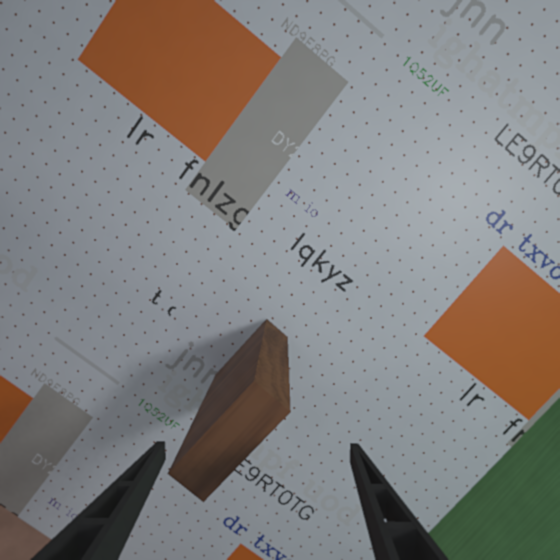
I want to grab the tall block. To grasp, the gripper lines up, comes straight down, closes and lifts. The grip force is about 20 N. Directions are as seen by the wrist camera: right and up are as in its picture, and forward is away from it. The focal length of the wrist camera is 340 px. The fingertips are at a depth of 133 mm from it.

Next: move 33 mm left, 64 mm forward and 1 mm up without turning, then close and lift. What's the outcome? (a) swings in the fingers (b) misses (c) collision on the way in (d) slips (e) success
c

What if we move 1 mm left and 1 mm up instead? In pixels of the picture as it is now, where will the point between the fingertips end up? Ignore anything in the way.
(255, 448)

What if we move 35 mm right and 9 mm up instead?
(348, 427)
